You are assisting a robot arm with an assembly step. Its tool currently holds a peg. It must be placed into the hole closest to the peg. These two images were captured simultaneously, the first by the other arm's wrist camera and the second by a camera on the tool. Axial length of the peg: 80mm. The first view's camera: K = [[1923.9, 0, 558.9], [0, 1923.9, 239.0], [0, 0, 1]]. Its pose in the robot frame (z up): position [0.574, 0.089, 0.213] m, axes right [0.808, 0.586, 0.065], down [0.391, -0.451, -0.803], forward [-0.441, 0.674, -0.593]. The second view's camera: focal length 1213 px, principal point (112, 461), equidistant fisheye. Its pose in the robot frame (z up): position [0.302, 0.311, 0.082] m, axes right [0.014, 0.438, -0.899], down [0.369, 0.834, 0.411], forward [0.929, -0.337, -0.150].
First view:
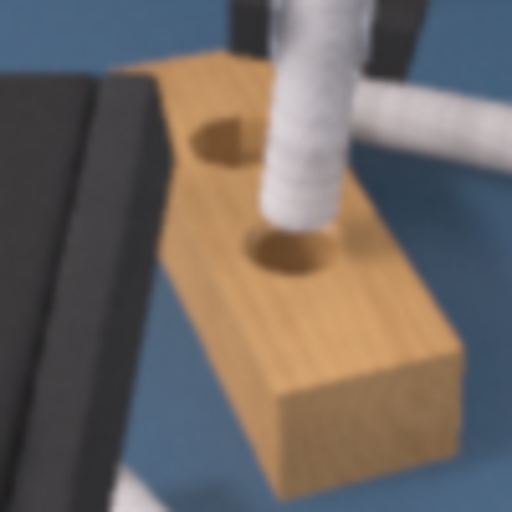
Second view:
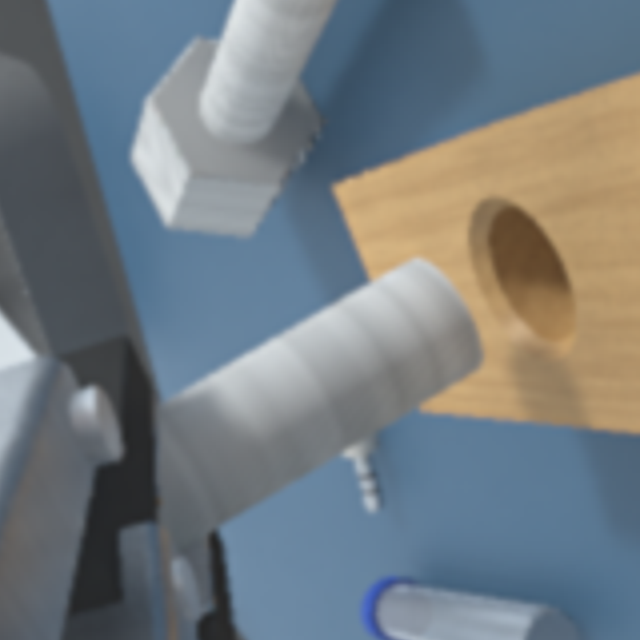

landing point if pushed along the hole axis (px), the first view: (300, 249)
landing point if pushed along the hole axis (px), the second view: (513, 284)
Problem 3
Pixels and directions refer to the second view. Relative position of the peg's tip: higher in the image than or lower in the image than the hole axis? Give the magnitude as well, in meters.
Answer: lower, 0.0001 m
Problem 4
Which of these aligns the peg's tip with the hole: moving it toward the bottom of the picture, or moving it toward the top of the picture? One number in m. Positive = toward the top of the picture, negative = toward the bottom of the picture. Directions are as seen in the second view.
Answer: 0.0001
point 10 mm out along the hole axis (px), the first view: (293, 194)
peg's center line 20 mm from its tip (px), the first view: (313, 104)
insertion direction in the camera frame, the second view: [0.90, -0.41, 0.15]
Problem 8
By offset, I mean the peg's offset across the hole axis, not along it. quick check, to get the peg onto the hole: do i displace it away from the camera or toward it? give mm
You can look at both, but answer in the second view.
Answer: toward the camera, 1.7 mm
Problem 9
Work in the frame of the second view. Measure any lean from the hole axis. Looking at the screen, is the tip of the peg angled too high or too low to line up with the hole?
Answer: Too high
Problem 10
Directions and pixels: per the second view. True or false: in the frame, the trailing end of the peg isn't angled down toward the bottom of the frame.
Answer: False
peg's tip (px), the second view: (443, 315)
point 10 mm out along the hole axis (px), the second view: (436, 317)
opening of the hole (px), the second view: (520, 279)
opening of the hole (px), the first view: (294, 244)
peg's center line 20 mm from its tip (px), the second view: (268, 419)
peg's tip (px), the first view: (299, 207)
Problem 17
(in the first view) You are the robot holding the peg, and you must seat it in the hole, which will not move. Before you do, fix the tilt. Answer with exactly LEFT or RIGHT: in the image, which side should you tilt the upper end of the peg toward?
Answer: LEFT
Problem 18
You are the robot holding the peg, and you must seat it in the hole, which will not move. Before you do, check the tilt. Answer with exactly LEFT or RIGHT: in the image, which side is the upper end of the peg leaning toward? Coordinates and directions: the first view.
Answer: RIGHT
